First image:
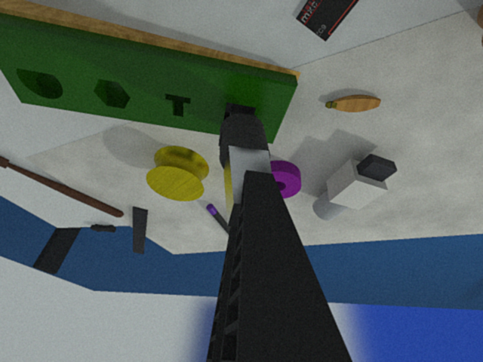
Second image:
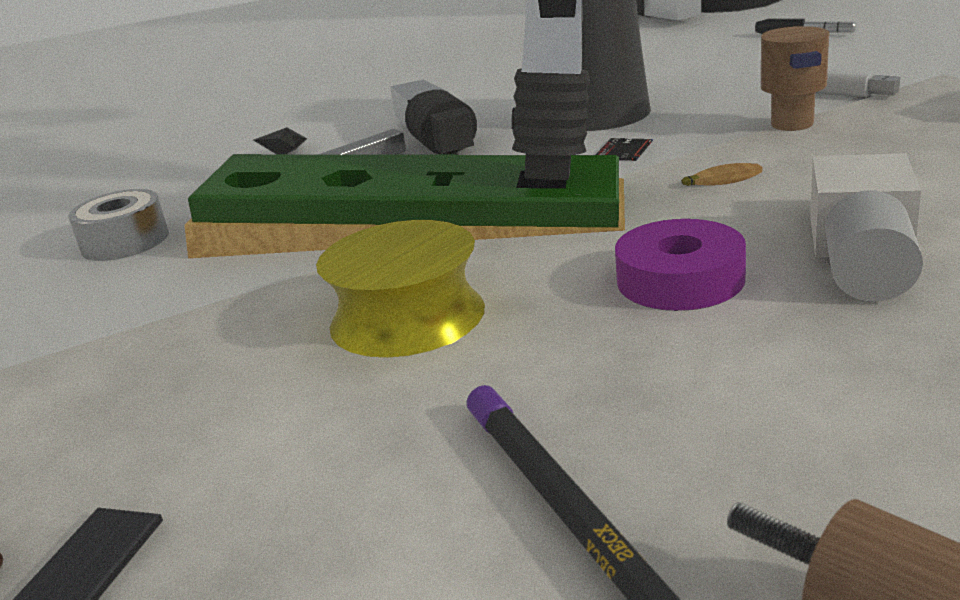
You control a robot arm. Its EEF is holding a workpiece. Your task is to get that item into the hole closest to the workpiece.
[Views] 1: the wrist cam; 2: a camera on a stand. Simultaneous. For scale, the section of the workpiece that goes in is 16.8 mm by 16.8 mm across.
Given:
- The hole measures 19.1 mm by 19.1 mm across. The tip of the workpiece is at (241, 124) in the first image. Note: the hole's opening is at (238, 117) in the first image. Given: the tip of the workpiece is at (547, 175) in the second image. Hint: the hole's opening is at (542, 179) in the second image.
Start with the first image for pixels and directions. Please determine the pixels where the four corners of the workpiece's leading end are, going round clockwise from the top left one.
(231, 111), (255, 115), (250, 135), (227, 132)

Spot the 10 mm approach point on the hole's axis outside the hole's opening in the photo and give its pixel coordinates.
(238, 127)

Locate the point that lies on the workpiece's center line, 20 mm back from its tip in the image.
(243, 141)

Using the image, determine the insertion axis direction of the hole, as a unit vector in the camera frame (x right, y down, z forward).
[0.01, -0.81, 0.58]

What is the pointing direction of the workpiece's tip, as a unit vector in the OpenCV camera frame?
[-0.06, -0.71, 0.70]

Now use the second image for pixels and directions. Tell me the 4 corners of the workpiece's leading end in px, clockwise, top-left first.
(529, 170), (569, 172), (567, 180), (525, 178)

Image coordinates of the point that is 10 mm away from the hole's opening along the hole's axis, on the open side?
(542, 155)

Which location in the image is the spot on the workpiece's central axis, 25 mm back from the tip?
(550, 110)

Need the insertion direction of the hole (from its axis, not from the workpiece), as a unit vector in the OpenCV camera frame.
[0.04, 0.88, 0.47]

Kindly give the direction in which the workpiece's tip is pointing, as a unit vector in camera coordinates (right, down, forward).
[-0.02, 0.94, 0.33]

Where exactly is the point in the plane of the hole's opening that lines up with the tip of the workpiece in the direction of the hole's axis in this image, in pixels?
(547, 182)

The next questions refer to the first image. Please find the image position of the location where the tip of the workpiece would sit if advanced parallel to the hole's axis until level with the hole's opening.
(241, 121)

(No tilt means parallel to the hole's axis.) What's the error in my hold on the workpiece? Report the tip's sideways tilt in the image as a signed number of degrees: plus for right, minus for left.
-3.9°

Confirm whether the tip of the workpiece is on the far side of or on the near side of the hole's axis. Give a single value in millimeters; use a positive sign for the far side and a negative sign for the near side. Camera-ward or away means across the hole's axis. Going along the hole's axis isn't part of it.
3.4

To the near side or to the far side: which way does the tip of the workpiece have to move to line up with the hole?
near side

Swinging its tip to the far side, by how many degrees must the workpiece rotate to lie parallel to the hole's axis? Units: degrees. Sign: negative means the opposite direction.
-9.0

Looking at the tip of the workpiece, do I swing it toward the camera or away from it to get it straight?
Toward

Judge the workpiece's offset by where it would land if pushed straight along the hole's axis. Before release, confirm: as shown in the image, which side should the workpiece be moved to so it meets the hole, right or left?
Left
